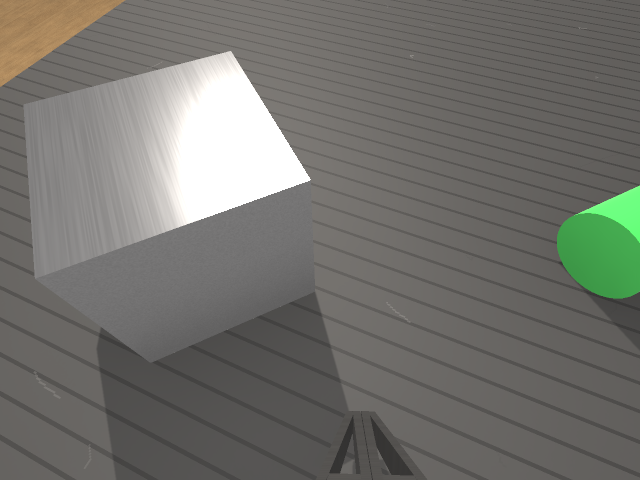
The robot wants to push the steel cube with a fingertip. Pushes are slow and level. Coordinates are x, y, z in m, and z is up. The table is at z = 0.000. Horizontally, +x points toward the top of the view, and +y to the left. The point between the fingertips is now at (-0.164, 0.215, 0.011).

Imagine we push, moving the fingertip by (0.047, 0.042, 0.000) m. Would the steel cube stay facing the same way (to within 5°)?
Yes.
